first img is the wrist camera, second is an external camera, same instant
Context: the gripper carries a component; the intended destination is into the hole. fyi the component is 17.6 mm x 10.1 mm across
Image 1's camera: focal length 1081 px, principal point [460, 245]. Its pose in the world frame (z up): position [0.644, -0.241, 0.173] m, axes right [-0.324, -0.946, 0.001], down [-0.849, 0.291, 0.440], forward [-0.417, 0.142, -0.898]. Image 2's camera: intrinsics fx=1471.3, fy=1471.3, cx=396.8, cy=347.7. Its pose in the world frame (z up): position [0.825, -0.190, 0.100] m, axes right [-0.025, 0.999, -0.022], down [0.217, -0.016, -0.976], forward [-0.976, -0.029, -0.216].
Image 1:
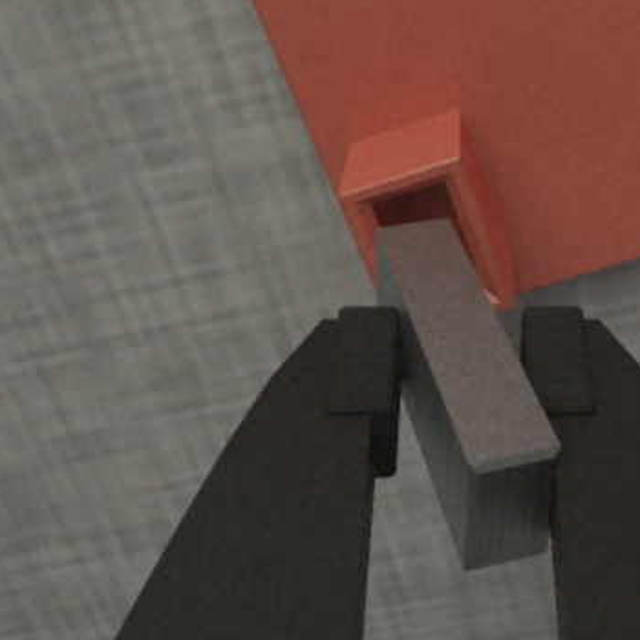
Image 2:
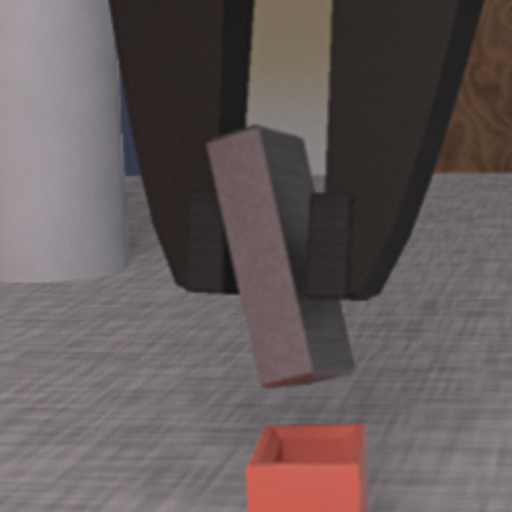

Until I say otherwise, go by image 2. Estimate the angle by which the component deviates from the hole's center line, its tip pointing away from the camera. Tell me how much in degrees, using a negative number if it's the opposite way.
-17
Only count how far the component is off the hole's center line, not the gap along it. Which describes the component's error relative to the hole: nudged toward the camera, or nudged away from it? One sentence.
It's nudged toward the camera.
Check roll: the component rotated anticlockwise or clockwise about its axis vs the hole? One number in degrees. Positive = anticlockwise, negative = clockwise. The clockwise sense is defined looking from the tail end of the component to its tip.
-19
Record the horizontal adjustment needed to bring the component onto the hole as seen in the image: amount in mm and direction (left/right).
1 mm left
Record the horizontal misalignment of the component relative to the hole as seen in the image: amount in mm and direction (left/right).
1 mm right
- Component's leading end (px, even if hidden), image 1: [410, 271]
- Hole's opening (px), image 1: [429, 253]
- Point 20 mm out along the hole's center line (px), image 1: [425, 320]
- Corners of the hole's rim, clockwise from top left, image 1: [369, 209], [444, 185], [486, 295], [414, 316]
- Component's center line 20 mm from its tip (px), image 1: [451, 368]
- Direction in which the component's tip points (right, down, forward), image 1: [-0.29, -0.59, 0.76]
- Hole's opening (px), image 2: [308, 443]
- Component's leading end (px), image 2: [310, 381]
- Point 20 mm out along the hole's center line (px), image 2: [304, 332]
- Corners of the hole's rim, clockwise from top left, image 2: [281, 429], [344, 428], [338, 458], [269, 459]
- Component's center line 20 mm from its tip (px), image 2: [284, 268]
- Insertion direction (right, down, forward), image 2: [0.02, 0.98, 0.22]
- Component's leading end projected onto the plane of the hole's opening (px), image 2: [312, 449]
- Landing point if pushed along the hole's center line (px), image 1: [413, 233]
